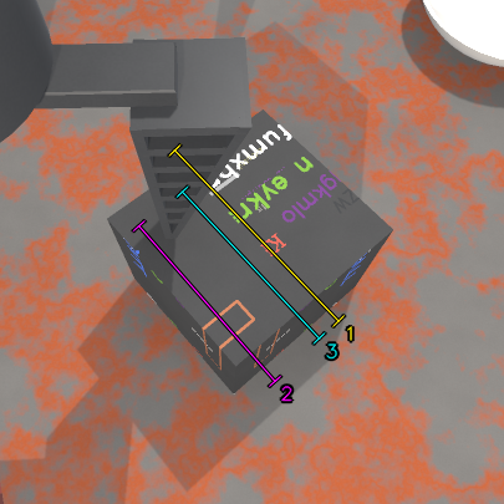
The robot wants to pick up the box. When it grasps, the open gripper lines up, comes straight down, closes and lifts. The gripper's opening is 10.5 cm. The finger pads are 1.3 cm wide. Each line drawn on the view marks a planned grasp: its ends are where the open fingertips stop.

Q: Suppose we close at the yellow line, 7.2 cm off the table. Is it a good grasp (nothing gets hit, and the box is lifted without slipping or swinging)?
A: No.
